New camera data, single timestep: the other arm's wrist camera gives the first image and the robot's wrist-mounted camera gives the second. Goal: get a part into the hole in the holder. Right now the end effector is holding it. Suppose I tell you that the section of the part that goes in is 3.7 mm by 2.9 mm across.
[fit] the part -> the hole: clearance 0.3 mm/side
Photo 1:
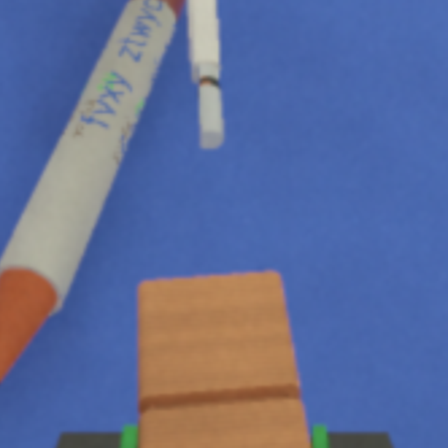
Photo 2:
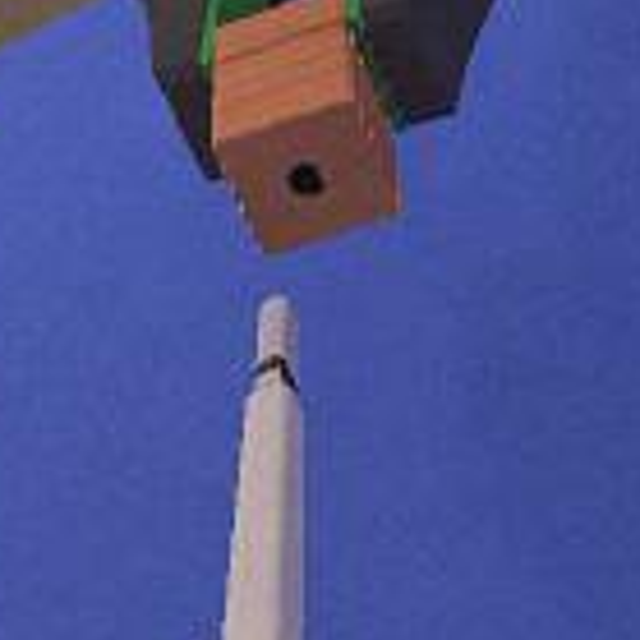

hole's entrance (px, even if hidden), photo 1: [209, 325]
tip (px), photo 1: [209, 139]
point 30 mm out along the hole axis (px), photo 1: [193, 144]
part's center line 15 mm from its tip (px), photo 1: [205, 63]
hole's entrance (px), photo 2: [308, 179]
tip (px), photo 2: [281, 313]
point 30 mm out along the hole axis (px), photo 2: [324, 388]
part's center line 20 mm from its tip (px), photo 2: [272, 470]
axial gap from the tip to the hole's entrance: 25.0 mm
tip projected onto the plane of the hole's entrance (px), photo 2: [273, 148]
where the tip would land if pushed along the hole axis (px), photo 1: [226, 291]
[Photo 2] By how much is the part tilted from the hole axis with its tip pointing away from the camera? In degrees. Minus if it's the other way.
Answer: 5
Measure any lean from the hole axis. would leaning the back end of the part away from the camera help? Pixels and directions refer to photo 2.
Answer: yes
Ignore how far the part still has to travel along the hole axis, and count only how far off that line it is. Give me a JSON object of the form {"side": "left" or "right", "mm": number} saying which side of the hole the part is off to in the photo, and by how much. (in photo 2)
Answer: {"side": "left", "mm": 3.4}
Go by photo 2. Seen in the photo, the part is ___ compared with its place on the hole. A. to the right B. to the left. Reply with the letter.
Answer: B
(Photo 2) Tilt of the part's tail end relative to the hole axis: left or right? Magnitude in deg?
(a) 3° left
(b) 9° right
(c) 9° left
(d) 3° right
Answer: a
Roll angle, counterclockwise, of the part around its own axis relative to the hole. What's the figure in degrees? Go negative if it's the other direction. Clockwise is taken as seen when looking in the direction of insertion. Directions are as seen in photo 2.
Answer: 3
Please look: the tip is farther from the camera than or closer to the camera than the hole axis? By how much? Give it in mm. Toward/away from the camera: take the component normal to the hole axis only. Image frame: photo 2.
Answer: 4.2 mm closer
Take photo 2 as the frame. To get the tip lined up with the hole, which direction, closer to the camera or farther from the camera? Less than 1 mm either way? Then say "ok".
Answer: farther
